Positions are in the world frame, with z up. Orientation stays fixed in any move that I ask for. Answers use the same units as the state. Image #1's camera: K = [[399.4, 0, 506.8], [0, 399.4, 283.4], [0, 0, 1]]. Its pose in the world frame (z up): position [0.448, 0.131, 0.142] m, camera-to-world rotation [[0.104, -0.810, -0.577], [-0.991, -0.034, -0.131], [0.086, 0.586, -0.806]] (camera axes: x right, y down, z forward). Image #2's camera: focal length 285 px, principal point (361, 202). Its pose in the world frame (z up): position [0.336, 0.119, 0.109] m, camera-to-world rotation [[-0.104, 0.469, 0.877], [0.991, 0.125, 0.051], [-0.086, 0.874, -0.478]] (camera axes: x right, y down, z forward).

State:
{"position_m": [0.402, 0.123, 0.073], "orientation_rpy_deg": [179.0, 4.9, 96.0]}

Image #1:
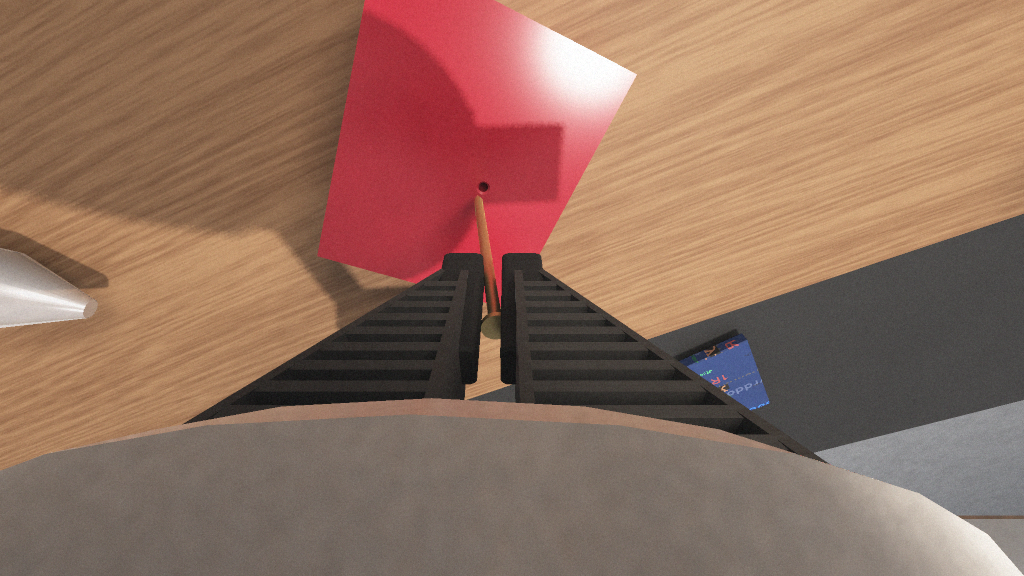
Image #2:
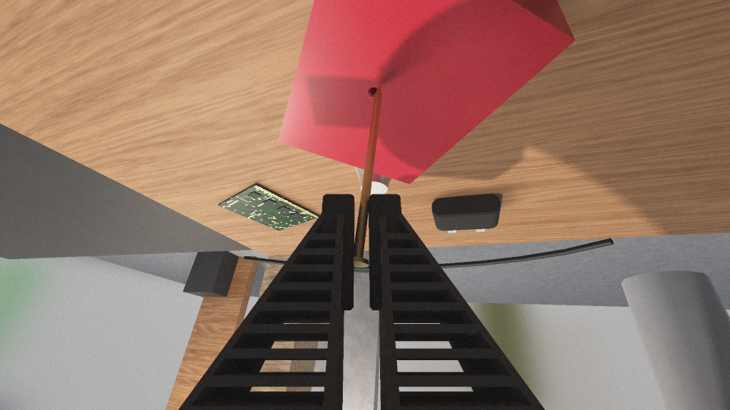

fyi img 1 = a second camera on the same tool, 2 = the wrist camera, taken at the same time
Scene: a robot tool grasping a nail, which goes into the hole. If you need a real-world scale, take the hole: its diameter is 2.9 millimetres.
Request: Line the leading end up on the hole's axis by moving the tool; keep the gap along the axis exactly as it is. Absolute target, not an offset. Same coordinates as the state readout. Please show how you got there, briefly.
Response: Now at [0.402, 0.123, 0.073]
Move by [0.002, -0.002, 0.000]
x: 0.402 + 0.002 = 0.404
y: 0.123 - 0.002 = 0.121
z: 0.073 + 0.000 = 0.073
Final answer: [0.404, 0.121, 0.073]
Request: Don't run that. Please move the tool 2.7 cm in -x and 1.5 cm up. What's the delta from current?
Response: [-0.027, 0.000, 0.015]
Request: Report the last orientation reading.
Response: [179.0, 4.9, 96.0]
